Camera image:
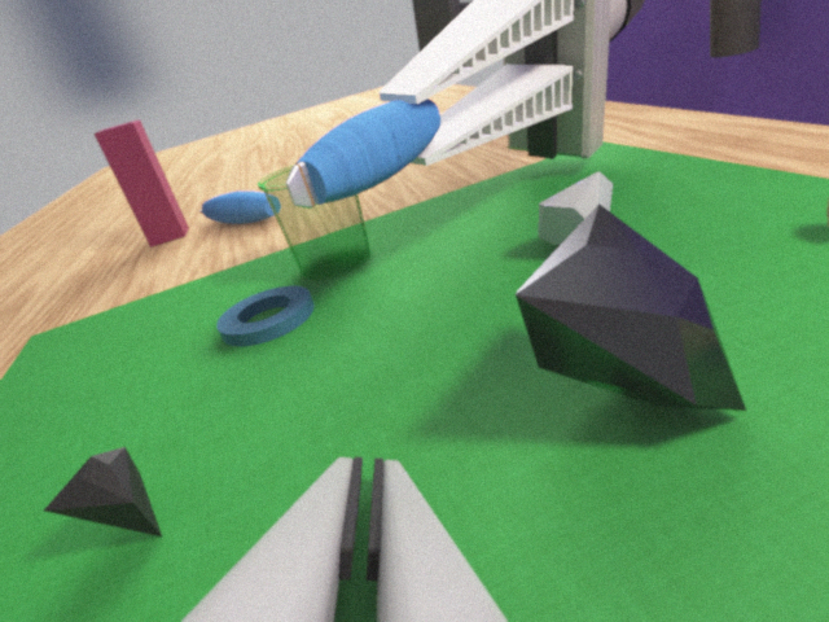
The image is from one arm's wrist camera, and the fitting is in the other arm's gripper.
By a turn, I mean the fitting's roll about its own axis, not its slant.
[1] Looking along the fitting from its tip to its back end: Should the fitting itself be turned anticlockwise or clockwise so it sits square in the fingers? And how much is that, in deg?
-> Clockwise, 9°
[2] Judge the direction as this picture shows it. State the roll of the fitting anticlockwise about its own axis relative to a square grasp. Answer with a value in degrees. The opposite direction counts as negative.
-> 9
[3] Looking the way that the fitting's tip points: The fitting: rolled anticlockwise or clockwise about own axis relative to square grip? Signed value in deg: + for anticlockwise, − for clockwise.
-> -9
